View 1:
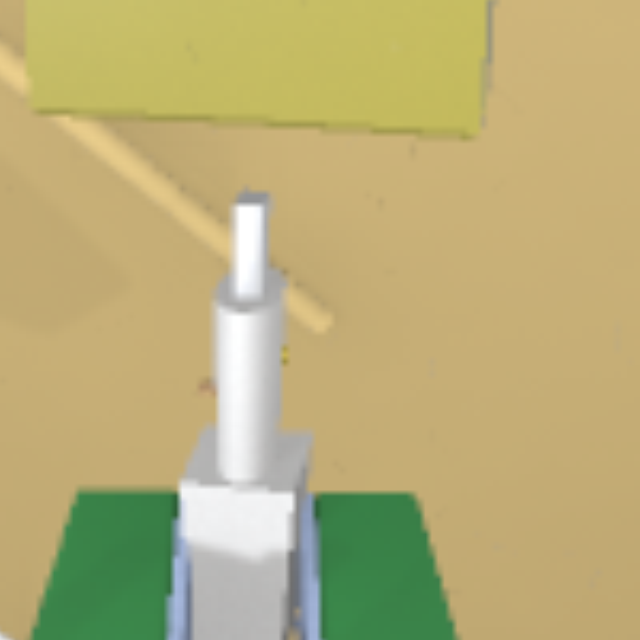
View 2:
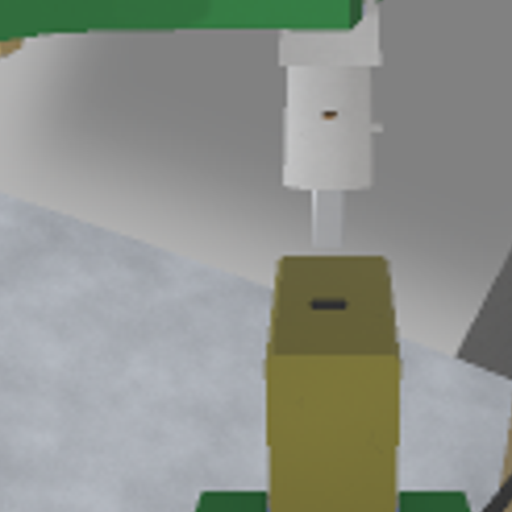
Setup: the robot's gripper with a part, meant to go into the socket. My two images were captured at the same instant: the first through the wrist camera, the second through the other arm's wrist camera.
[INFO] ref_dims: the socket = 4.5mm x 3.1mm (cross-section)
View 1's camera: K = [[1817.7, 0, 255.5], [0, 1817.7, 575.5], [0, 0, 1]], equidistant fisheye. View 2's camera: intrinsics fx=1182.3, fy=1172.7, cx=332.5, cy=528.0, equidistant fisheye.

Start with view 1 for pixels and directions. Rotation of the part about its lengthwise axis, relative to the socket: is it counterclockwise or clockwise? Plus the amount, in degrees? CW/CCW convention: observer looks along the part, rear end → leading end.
Can't tell exactly from this view: probably between 24.0° clockwise and 8.0° counterclockwise. I'd look again from closer, or from another side.
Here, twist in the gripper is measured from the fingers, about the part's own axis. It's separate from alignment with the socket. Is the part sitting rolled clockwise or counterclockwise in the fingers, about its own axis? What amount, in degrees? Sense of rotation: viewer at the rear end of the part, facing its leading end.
Can't tell exactly from this view: somewhere between 10.0° clockwise and 21.0° counterclockwise. A closer look or another angle would help.
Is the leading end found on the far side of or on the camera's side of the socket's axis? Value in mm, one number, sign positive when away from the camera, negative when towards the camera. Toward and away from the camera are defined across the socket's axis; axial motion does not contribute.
-0.1
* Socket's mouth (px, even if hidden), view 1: [249, 102]
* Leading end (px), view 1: [252, 198]
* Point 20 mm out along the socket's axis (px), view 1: [247, 334]
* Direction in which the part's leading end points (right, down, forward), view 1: [0.02, -0.86, -0.51]
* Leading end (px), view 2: [328, 244]
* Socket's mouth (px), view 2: [328, 304]
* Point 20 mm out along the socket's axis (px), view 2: [328, 151]
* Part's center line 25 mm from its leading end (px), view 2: [329, 45]
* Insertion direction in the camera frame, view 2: [0.00, 0.84, 0.55]
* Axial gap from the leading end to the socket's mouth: 8.0 mm
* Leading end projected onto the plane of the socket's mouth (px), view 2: [328, 303]
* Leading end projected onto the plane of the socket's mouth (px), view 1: [253, 102]
